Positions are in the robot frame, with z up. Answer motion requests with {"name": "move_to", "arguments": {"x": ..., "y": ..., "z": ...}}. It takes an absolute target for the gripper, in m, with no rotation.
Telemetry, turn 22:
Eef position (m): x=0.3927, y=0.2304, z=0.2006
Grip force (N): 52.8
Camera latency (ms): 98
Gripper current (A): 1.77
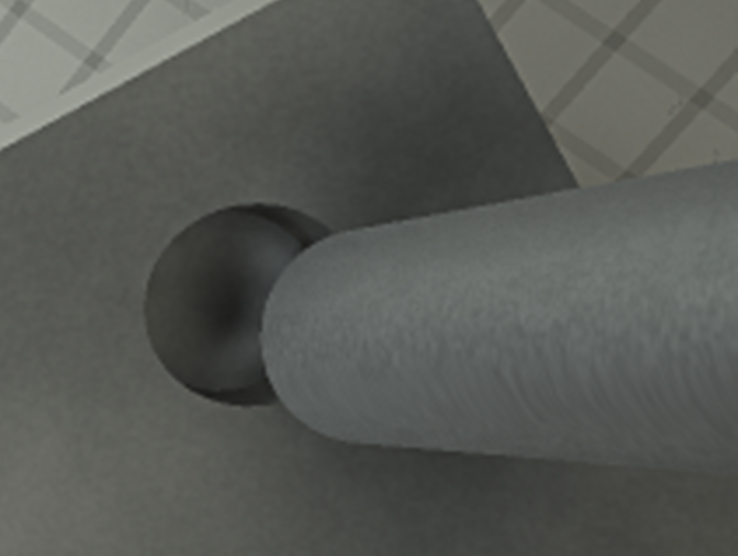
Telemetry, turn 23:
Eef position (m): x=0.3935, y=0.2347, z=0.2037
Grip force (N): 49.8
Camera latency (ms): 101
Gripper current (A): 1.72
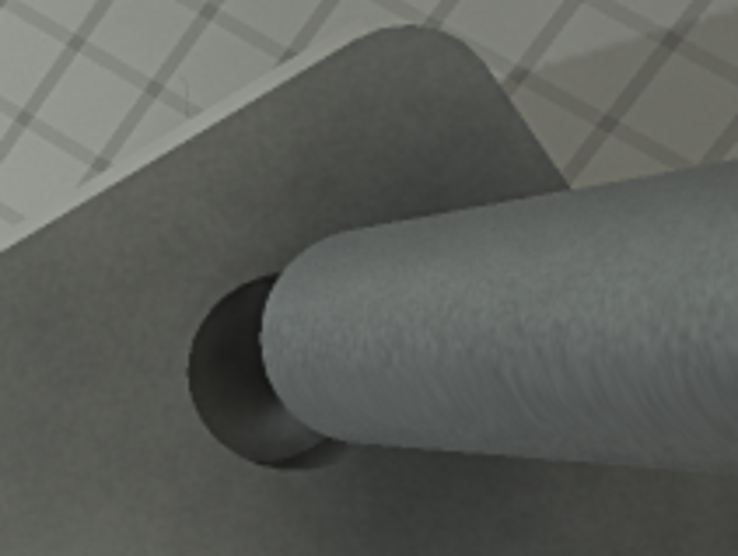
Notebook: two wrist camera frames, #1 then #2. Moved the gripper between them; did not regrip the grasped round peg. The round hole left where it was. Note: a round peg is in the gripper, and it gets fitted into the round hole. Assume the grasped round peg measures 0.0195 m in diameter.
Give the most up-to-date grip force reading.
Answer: 49.8 N
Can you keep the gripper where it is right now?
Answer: {"name": "move_to", "arguments": {"x": 0.3935, "y": 0.2347, "z": 0.2037}}
